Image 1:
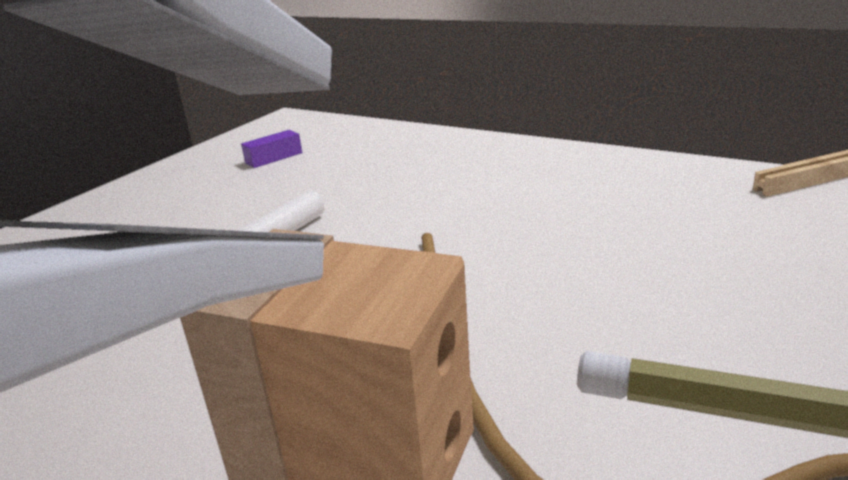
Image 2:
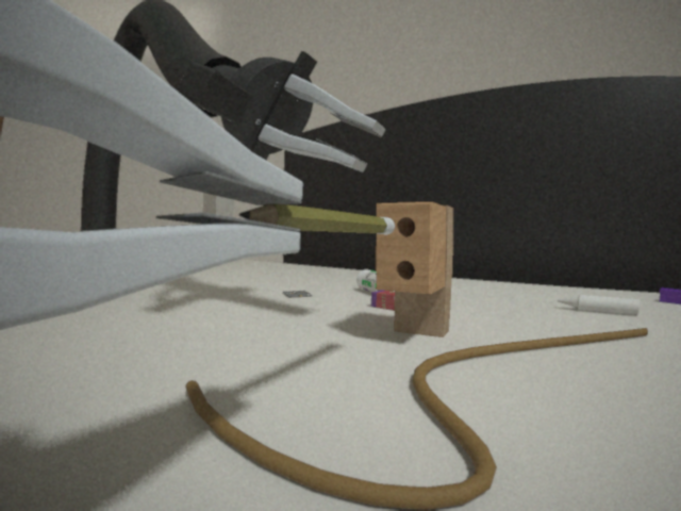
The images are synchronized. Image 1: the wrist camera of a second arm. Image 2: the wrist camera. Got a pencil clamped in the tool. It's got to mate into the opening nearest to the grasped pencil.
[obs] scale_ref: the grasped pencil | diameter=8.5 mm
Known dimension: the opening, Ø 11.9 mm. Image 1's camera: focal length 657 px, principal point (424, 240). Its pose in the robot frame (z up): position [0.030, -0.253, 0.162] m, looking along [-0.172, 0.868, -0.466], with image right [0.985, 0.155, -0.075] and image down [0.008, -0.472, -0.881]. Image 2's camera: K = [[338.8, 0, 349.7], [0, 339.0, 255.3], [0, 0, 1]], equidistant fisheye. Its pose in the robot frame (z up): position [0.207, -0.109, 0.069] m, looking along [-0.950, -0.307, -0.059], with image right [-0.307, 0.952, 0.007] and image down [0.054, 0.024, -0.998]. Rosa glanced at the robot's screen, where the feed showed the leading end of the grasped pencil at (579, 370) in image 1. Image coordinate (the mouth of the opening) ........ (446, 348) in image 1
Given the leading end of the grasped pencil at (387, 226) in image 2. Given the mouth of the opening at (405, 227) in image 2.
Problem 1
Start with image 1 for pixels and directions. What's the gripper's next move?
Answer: It's lined up and straight, so guide it straight in.
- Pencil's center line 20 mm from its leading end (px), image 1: (683, 387)
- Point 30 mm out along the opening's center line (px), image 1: (586, 372)
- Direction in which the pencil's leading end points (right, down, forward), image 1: [-0.93, -0.10, 0.34]
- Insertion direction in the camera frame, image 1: [-0.93, -0.11, 0.35]
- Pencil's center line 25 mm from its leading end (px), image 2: (365, 224)
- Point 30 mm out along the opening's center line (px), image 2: (385, 225)
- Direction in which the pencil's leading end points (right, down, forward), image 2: [0.49, -0.04, 0.87]
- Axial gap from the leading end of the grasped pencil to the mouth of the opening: 28.5 mm
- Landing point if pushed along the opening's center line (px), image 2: (406, 227)
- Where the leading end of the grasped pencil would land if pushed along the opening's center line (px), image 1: (447, 348)
